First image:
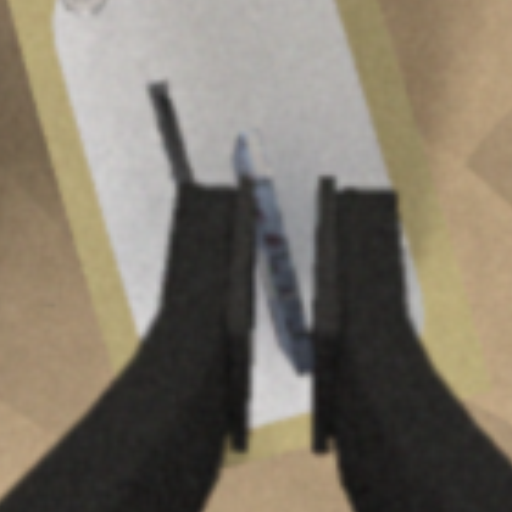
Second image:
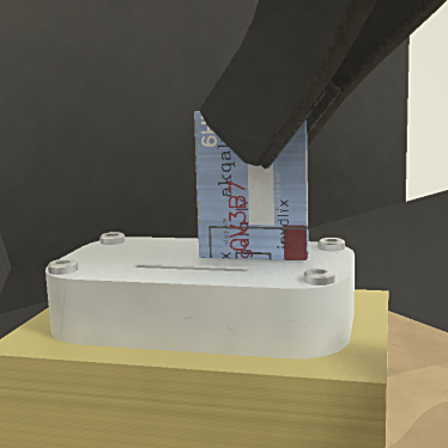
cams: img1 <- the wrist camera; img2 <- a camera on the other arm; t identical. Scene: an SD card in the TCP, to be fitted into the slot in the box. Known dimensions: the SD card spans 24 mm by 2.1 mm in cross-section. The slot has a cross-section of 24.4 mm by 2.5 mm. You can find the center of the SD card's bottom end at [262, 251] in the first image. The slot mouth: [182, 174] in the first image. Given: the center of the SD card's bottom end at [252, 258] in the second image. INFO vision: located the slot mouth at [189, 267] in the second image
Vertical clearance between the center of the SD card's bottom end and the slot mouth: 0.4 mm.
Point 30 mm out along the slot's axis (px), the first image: [152, 164]
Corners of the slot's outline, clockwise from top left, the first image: [146, 85], [165, 80], [219, 264], [200, 269]
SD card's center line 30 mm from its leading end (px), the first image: [277, 252]
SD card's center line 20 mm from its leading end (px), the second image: [250, 166]
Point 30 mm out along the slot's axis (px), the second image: [183, 124]
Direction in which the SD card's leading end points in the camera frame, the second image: [0.02, 0.99, 0.12]
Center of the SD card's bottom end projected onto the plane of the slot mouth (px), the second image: [252, 260]
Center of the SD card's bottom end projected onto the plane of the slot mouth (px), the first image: [262, 251]

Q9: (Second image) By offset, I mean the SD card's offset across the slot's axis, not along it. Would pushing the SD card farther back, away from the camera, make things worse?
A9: Yes

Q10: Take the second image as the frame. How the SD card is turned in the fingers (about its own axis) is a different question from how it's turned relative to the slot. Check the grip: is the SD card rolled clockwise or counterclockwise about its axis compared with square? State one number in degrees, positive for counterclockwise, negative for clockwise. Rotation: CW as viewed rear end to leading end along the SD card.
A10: 15

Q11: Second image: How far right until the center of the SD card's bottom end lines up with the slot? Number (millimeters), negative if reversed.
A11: -13.5

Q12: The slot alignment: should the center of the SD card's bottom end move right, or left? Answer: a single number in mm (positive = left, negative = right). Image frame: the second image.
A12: 13.5

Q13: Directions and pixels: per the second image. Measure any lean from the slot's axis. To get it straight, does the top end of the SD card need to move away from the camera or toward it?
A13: Toward

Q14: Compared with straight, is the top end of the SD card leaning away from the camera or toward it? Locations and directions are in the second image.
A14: Away

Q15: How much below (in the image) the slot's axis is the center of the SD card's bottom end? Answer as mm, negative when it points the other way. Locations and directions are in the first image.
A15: 9.6

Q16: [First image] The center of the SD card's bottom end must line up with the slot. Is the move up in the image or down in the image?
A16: Up
